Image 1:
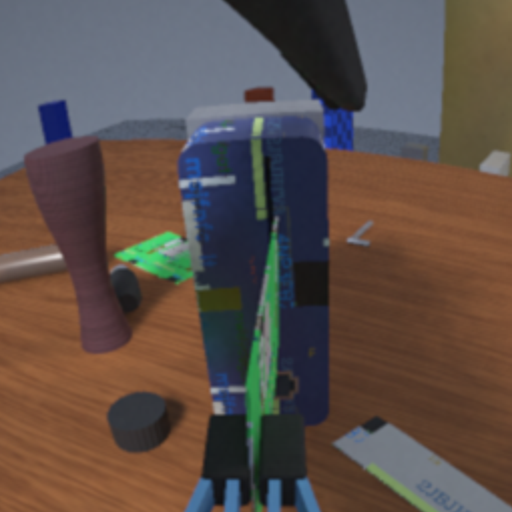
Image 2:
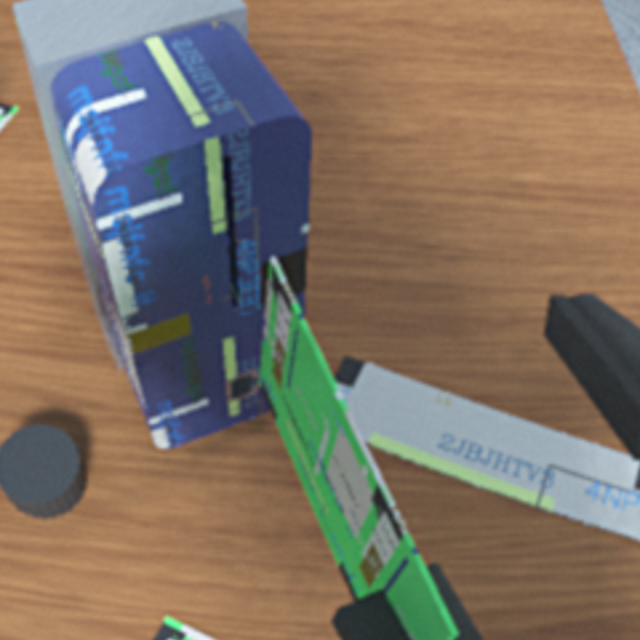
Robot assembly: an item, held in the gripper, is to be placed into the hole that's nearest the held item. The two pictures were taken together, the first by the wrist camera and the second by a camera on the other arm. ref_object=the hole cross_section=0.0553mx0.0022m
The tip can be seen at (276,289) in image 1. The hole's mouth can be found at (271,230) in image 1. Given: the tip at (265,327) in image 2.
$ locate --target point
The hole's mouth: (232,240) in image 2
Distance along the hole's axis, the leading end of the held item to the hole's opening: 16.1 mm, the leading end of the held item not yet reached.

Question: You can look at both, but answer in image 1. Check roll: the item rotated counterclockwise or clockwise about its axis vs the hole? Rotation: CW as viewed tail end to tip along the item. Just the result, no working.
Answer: Clockwise
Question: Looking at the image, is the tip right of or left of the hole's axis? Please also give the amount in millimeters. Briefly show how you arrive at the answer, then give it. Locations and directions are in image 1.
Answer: Tip at (276,289), hole at (271,230)
Gap along the axis ≈ 16.1 mm
Pushed straight in, it lands at (276,269)
Its miss has a component of 6.1 px right
Scale that way ≈ 2.81 px/mm
Offset = 6.1 / 2.81 = 2.2 mm
Answer: Right, 2.2 mm
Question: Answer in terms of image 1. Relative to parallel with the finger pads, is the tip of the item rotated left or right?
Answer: Right
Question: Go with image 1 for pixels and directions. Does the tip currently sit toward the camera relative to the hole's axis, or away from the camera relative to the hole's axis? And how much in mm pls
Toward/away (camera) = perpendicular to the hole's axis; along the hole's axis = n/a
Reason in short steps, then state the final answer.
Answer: Image 1: tip at (276,289), hole at (271,230)
Image 2: tip at (265,327), hole at (232,240)
Let g be the gap along the axis, d the offset away from image 1's camera, and s the offset to the right in image 1
s ≈ 2.2 mm
In image 1 it looks 20.2 mm out along the axis: 0.38 g + 0.93 d - 0.01 s = 20.2
In image 2 it looks 22.0 mm out along the axis: 0.8 g + 0.57 d + 0.2 s = 22.0
Solving: g = 16.2 mm, d = 15.1 mm
Answer: Away, 15.1 mm
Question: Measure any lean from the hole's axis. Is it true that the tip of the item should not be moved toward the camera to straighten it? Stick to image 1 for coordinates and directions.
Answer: Yes
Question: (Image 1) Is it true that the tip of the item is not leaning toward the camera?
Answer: No
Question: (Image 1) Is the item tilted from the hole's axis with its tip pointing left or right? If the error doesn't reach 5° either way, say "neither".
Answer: neither
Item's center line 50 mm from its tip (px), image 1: (265,381)
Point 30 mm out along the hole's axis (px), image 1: (270,267)
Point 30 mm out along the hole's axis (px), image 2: (287,338)
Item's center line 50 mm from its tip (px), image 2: (349,511)
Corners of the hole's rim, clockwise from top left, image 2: (222,158), (231,155), (240,306), (232,309)
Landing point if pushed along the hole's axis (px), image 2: (239,278)
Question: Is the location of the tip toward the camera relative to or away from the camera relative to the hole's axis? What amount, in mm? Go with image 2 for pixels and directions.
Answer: Away, 15.2 mm
